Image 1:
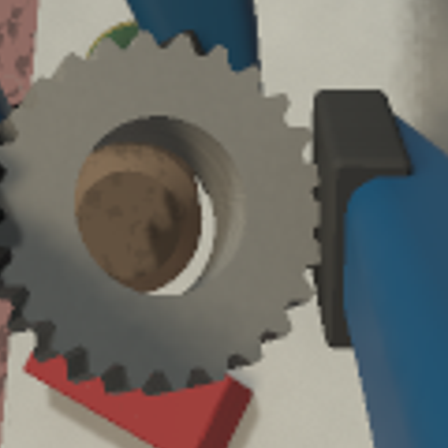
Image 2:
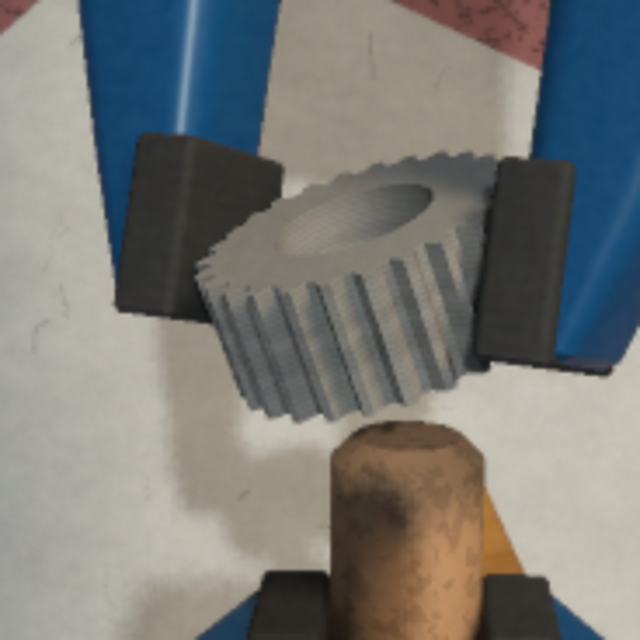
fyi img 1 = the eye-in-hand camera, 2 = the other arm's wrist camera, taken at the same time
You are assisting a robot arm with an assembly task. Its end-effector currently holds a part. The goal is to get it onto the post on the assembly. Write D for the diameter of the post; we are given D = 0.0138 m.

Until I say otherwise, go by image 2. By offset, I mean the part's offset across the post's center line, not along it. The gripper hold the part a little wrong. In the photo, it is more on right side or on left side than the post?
Left side
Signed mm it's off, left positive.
1.4 mm
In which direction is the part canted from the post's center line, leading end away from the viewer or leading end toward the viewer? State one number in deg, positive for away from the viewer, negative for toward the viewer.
11.0
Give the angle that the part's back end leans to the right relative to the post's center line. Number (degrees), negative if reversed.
-18.0
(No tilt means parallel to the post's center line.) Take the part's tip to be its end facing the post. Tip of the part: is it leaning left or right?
Right.
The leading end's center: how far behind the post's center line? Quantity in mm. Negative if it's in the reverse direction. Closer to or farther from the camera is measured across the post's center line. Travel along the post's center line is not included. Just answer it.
-1.3
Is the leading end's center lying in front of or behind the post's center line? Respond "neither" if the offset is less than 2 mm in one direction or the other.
neither
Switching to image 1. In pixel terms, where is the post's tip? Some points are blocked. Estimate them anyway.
(128, 224)
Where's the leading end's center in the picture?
(134, 223)
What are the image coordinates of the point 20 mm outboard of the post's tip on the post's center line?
(125, 270)
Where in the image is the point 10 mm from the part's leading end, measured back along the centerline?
(157, 207)
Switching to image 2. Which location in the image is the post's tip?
(407, 435)
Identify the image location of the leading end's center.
(393, 339)
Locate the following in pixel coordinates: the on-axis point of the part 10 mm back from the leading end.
(359, 236)
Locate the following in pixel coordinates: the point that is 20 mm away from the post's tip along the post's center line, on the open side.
(411, 213)
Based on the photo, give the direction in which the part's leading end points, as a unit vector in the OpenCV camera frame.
[0.30, 0.89, 0.33]
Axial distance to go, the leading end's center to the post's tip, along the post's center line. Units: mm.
9.0 mm
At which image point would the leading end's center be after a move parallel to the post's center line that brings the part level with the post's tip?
(392, 439)
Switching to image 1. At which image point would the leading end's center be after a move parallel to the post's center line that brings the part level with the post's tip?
(135, 205)
